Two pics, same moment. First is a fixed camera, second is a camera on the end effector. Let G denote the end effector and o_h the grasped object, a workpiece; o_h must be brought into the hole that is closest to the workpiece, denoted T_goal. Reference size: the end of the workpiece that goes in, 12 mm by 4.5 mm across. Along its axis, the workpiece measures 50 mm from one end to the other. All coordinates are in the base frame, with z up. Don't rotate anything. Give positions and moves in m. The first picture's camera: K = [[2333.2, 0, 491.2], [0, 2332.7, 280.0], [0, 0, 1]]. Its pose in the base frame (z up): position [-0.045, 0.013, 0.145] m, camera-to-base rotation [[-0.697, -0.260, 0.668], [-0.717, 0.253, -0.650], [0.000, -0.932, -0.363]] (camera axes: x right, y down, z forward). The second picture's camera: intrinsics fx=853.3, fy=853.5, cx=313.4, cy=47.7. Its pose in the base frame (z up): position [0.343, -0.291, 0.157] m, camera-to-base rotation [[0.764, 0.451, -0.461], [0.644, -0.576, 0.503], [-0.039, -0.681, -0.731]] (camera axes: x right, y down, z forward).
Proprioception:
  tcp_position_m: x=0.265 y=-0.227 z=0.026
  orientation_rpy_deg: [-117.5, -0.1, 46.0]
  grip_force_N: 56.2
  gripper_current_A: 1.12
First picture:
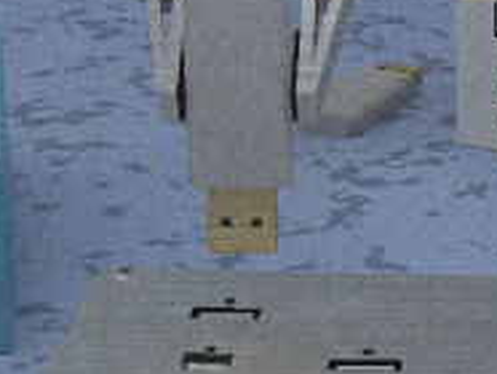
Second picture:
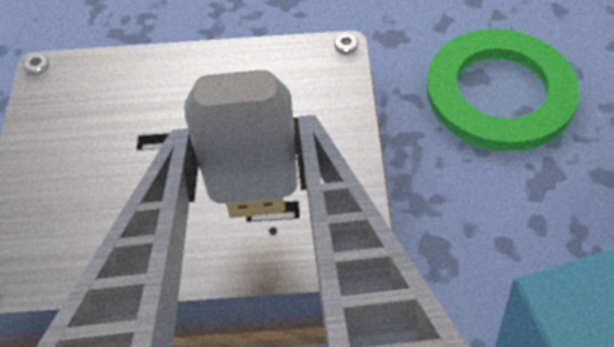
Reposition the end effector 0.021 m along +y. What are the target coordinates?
x=0.265 y=-0.206 z=0.026
